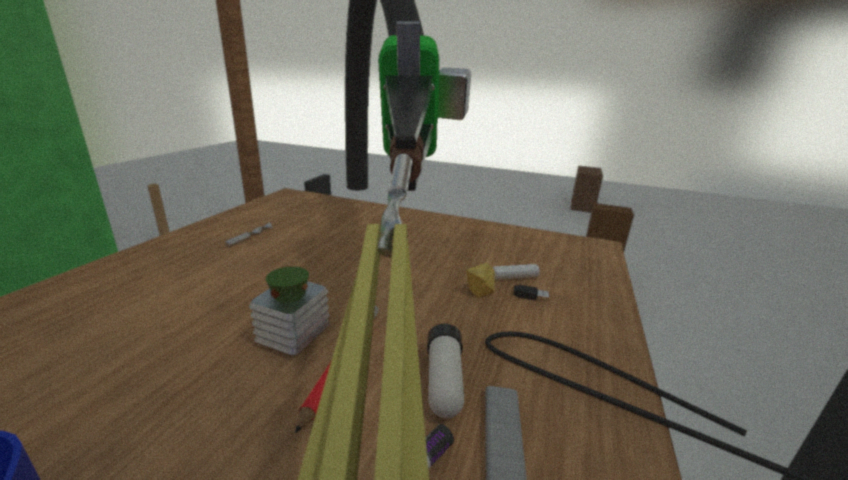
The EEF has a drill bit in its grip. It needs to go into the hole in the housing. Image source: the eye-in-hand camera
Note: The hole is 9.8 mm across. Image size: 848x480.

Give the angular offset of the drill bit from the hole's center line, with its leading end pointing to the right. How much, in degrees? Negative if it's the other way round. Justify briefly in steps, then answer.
Leading end at (403, 160)
50 mm back along its center line: (393, 212)
If it were straight, that would be at (400, 204)
The difference has a component of 6.8 px to the left
At about 2.16 px/mm, that's 6.8 / 2.16 = 3.1 mm
Its rear end leans asin(3.1 / 50) = 4° that way, so its leading end points to the right
So: 4
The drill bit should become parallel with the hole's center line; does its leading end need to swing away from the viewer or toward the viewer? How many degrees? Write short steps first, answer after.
If it were straight, the drill bit would be seen about 24° from end-on
It's seen about 29° from end-on
Its rear end leans 29 - 24 = 5° away from the viewer, so its leading end points toward the viewer
So: Away, 5°
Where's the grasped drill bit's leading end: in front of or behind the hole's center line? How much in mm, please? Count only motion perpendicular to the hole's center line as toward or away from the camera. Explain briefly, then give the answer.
Leading end at (403, 160), hole at (405, 168)
Gap along the axis ≈ 13.9 mm
Pushed straight in, it lands at (404, 151)
Its miss has a component of 17.5 px toward the viewer
Scale that way ≈ 1.54 px/mm
Offset = 17.5 / 1.54 = 11.4 mm
So: In front, 11.4 mm
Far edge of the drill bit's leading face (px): (403, 166)
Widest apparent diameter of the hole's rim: 16 px
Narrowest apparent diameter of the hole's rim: 15 px
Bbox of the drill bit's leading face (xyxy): [397, 154, 410, 166]
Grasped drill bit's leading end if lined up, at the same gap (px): (405, 178)
